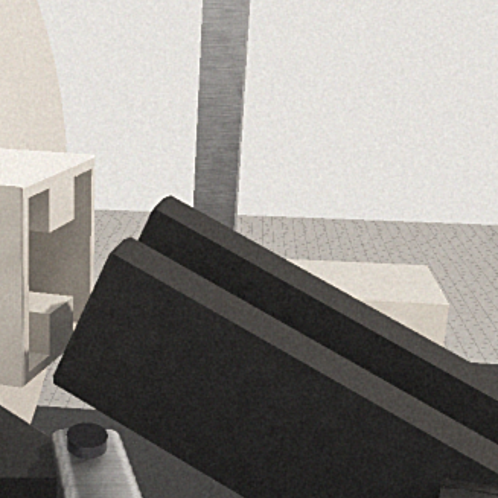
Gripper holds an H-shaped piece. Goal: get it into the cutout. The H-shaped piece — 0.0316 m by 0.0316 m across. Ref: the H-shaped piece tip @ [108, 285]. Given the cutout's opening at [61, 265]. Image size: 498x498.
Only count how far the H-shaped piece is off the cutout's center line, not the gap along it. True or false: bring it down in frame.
False

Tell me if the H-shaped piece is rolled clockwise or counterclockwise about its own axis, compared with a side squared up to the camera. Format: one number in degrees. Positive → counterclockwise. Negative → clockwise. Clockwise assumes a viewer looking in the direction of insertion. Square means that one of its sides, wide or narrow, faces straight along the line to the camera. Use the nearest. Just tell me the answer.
32

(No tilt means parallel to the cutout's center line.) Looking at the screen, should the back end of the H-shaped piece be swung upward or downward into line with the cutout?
upward

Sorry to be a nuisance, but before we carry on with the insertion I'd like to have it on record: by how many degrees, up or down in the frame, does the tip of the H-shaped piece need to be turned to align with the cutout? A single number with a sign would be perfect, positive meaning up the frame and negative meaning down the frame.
-23°

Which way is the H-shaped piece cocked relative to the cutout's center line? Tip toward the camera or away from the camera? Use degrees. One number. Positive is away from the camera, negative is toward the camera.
-10

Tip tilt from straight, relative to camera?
10° toward the camera.

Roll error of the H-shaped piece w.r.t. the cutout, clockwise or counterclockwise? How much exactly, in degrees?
Counterclockwise, 9°
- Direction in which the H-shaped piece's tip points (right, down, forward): [-0.85, -0.51, 0.14]
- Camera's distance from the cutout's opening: 21.1 cm
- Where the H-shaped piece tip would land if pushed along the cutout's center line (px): [62, 280]
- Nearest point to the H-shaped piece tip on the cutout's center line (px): [109, 270]
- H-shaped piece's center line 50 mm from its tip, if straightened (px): [371, 314]
